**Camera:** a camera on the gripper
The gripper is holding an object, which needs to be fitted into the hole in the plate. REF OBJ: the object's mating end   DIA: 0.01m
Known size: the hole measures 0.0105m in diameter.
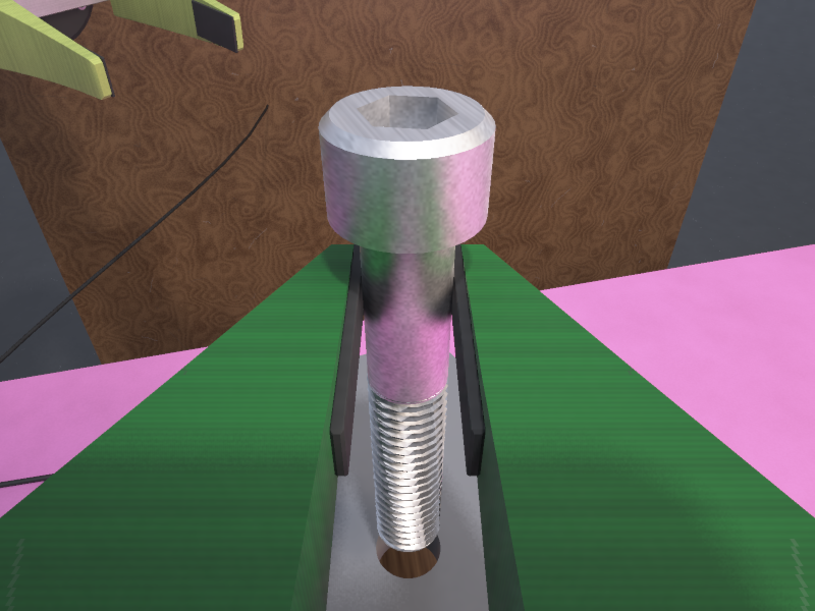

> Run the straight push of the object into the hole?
Yes. It's lined up and straight, so push it straight in.
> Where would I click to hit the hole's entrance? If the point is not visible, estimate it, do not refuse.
(408, 546)
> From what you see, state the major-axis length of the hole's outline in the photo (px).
64
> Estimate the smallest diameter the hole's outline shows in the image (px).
61
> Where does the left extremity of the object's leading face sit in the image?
(377, 523)
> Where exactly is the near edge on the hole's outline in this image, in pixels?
(408, 578)
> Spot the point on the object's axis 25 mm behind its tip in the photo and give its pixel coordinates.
(407, 415)
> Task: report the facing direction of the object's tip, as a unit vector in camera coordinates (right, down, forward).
[0.00, 0.79, 0.62]
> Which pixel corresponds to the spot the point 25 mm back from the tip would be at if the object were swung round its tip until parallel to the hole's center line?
(408, 415)
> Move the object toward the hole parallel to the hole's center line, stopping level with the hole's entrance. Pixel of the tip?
(408, 547)
